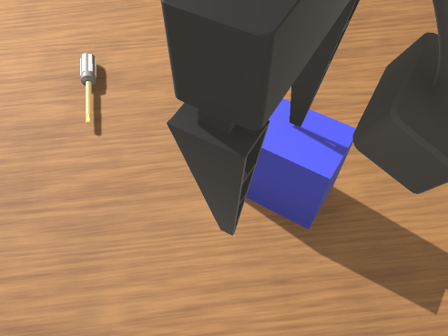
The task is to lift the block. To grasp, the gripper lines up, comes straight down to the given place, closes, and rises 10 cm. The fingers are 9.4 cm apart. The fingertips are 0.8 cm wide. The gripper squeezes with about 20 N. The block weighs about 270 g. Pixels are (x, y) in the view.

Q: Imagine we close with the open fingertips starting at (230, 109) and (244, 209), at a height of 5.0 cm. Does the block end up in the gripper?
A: No
